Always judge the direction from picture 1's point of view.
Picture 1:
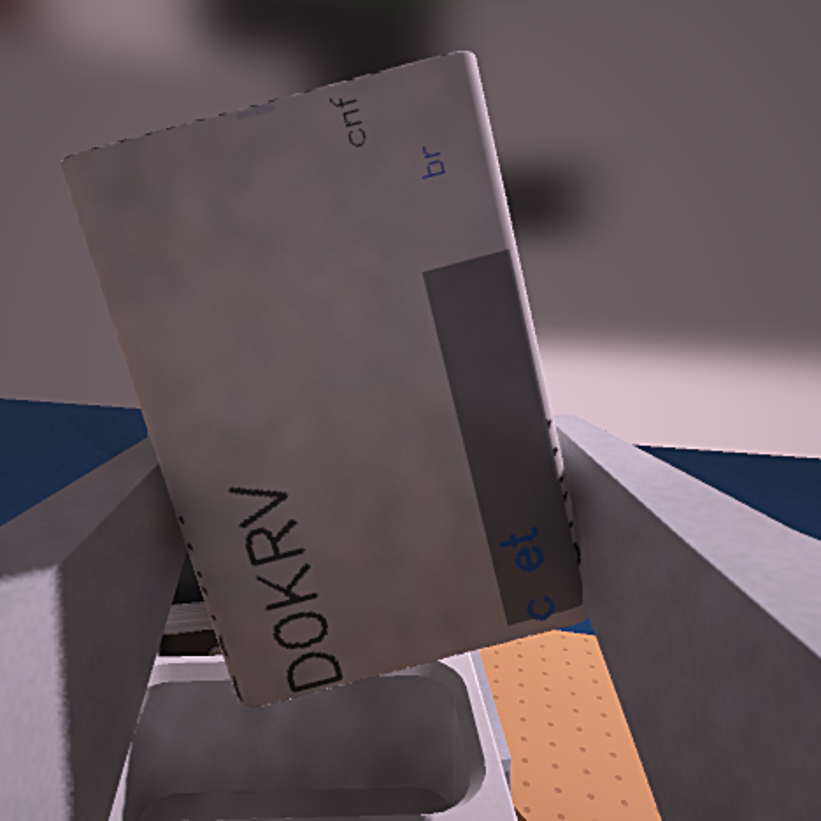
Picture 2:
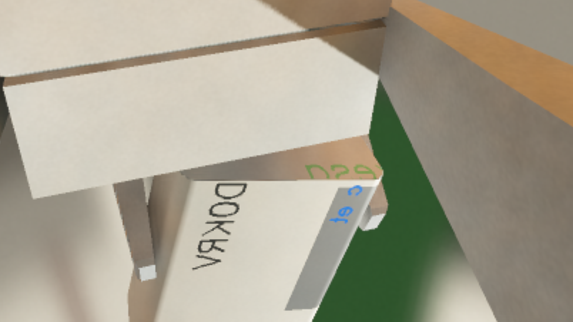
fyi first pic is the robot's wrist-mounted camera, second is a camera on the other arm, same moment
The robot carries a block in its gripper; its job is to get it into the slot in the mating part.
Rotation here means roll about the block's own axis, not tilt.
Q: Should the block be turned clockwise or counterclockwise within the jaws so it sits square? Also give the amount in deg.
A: Clockwise, 1.8 degrees
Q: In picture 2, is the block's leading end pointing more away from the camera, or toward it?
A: Toward
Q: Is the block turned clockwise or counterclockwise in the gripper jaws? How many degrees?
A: Counterclockwise, 1.8 degrees
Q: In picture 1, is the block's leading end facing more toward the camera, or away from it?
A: Away
